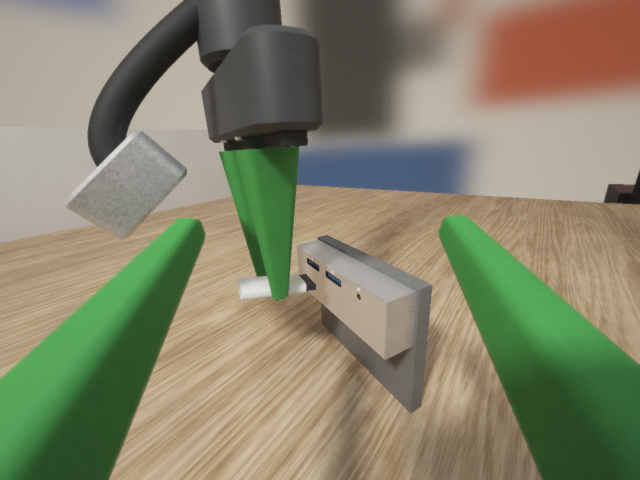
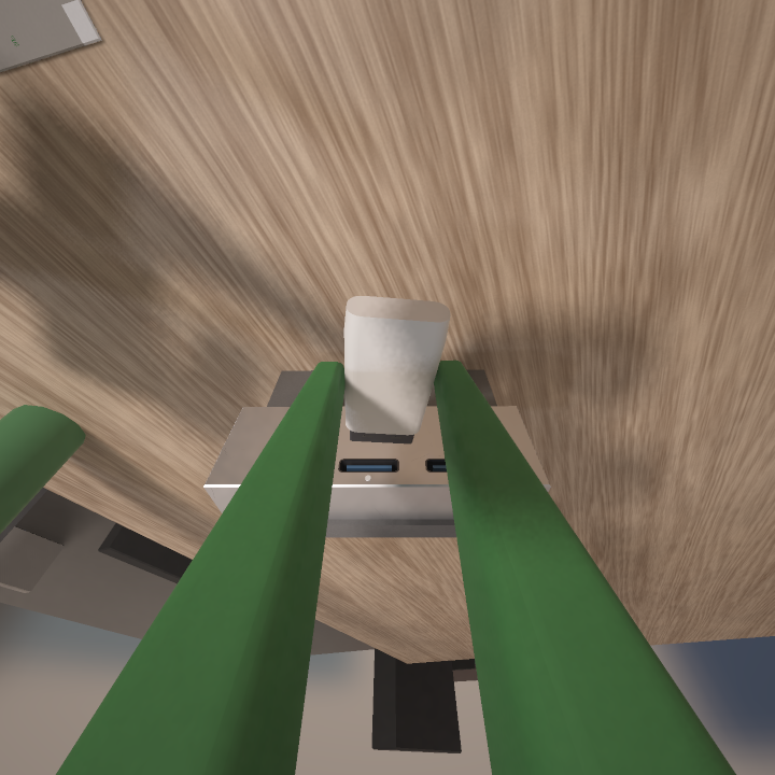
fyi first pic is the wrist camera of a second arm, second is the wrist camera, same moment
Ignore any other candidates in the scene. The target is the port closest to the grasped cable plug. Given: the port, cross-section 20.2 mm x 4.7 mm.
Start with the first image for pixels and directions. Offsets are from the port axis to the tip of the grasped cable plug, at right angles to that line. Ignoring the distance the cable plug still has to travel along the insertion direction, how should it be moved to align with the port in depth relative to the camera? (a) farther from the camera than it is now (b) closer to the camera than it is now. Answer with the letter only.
b
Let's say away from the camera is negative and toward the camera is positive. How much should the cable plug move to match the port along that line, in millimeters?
+4.0 mm
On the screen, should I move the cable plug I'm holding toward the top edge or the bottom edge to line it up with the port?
bottom
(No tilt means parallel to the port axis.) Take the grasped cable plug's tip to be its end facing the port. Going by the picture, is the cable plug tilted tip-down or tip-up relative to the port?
tip-down
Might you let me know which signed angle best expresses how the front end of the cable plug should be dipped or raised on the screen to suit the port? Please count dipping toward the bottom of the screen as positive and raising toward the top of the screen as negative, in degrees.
-10°
